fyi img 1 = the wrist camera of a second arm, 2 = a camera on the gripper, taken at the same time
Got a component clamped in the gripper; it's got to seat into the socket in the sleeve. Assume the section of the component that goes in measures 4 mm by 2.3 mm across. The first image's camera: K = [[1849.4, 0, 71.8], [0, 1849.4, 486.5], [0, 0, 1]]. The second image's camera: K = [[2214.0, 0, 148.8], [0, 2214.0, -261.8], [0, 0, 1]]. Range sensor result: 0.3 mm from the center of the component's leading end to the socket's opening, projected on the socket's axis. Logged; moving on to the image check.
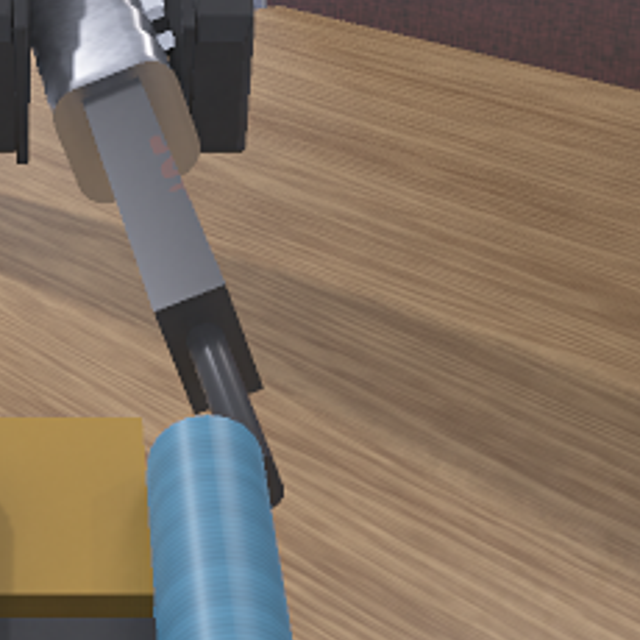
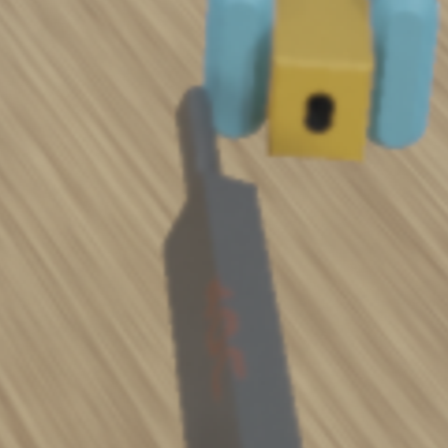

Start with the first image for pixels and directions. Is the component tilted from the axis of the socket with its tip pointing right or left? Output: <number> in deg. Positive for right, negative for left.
+7
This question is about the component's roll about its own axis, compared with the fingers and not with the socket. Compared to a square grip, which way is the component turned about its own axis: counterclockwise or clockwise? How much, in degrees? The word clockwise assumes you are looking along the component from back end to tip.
20 degrees clockwise
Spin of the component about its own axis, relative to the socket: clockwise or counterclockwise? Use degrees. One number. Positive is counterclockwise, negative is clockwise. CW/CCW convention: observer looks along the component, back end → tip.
-20
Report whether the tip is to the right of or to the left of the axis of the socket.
Right
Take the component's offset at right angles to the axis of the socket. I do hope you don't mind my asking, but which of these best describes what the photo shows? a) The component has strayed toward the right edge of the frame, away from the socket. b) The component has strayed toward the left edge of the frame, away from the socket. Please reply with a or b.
a
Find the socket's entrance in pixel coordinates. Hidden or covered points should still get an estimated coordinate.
[64, 491]
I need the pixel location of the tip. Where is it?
[259, 483]
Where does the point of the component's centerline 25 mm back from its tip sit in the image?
[178, 268]
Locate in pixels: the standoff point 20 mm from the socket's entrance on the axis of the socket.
[63, 309]
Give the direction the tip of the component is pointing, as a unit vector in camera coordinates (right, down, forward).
[0.12, 0.55, -0.82]
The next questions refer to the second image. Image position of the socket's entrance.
[319, 113]
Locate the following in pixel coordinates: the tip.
[192, 104]
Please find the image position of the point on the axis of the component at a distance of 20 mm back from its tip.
[215, 265]
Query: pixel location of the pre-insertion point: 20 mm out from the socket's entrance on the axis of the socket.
[324, 272]
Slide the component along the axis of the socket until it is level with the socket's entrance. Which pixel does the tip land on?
[192, 102]
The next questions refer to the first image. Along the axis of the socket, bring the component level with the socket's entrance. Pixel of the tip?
[260, 486]
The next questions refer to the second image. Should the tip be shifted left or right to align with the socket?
Right
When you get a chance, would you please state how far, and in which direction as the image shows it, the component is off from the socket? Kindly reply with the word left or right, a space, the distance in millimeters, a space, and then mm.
left 10.3 mm
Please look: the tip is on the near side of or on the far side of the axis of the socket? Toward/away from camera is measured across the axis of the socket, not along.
Near side
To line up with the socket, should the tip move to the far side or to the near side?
Far side
